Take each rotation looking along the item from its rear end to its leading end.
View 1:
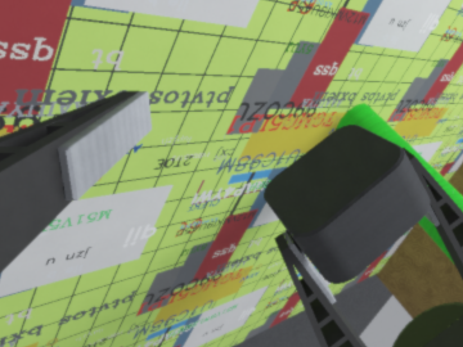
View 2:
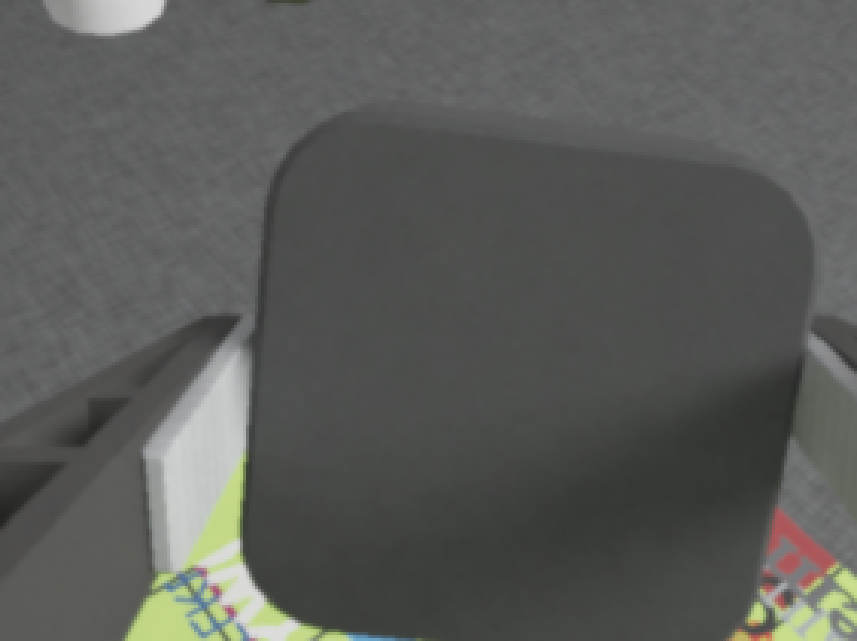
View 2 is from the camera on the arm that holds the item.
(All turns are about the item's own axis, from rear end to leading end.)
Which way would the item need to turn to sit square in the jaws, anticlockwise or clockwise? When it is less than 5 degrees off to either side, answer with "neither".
anticlockwise

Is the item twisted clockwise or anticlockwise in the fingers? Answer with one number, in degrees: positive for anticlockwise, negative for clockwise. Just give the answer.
-7

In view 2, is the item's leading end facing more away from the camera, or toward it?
away
